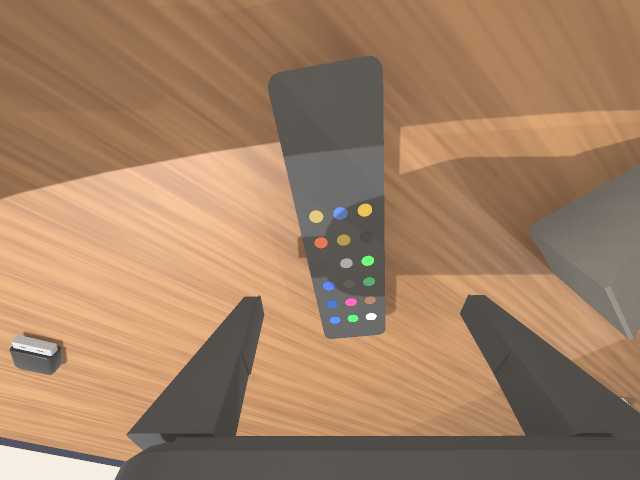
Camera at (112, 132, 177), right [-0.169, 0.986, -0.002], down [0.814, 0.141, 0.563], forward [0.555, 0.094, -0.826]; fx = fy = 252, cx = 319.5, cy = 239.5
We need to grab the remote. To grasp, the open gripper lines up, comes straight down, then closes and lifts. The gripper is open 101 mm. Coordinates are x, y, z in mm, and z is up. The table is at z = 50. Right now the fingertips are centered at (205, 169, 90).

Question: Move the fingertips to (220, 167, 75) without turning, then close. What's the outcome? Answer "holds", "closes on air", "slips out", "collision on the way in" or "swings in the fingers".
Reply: closes on air

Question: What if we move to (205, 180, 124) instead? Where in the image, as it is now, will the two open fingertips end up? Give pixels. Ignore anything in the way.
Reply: (272, 374) and (527, 373)

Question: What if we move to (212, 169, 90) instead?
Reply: (262, 314) and (457, 313)

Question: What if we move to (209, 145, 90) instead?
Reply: (213, 304) and (413, 303)
